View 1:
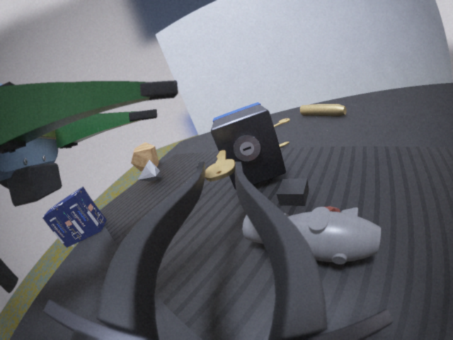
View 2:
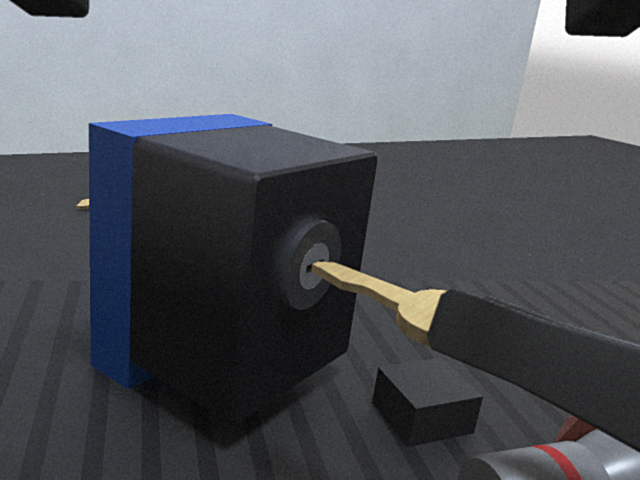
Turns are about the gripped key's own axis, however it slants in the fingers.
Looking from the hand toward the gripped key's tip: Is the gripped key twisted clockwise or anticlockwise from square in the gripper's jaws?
anticlockwise
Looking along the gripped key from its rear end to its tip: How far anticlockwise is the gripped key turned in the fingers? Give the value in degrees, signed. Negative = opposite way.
21
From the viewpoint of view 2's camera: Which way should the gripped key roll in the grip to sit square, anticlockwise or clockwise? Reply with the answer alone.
clockwise
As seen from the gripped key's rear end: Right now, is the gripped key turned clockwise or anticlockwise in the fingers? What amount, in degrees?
anticlockwise, 21 deg
